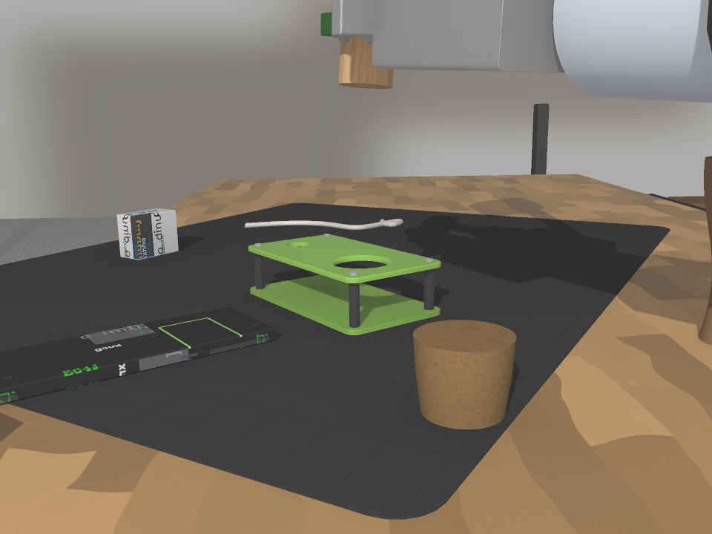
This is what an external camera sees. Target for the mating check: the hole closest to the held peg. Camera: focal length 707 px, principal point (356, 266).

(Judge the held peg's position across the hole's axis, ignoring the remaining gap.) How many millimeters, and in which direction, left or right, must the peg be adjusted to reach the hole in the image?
3 mm, left

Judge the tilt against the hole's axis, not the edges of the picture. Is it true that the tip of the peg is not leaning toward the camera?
No

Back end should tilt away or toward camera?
toward

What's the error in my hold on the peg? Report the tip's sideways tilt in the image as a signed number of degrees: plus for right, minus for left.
-4.6°
